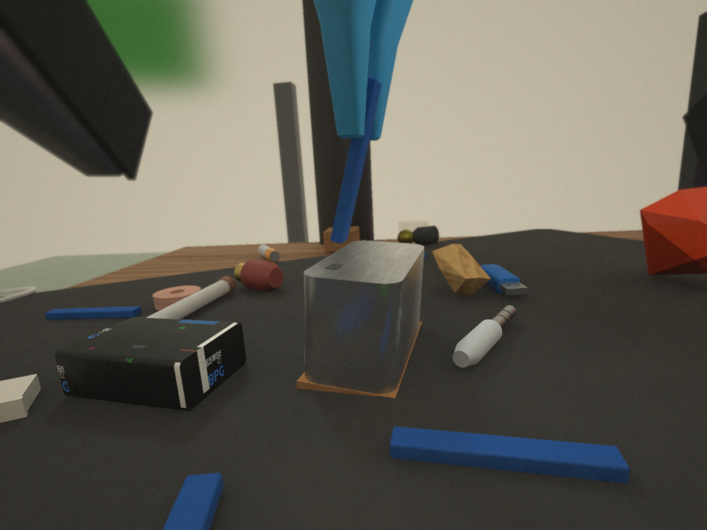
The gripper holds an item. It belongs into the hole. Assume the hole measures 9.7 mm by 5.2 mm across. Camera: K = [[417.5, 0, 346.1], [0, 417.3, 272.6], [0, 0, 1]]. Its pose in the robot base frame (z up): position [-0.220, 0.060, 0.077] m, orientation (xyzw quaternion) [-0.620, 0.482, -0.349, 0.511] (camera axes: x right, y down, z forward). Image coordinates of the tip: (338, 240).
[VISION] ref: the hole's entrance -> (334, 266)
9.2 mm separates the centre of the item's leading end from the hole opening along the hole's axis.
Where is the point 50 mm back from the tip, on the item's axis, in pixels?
(368, 103)

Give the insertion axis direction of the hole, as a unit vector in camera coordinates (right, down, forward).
[-0.02, 0.97, 0.26]

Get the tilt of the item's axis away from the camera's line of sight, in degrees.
77 degrees

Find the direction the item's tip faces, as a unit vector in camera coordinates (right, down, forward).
[-0.21, 0.93, 0.30]

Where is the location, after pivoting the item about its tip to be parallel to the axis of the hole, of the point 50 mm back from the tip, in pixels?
(340, 101)

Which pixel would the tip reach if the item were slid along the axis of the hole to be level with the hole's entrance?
(338, 263)

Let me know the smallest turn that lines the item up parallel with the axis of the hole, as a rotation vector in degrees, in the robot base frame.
[-12, -1, 0]

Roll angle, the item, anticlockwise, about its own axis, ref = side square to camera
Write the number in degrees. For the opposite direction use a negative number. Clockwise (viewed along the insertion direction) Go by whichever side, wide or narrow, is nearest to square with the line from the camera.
-15

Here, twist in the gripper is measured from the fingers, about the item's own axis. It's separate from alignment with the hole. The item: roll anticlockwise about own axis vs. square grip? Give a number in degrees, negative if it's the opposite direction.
10

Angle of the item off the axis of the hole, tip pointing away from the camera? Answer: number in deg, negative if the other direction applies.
3

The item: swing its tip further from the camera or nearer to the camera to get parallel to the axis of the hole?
nearer

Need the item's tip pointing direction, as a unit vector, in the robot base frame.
[-0.01, 0.28, -0.96]

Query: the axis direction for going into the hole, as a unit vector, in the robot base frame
[0.00, 0.08, -1.00]

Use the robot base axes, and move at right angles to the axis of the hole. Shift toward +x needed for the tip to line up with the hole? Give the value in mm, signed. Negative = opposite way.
-5
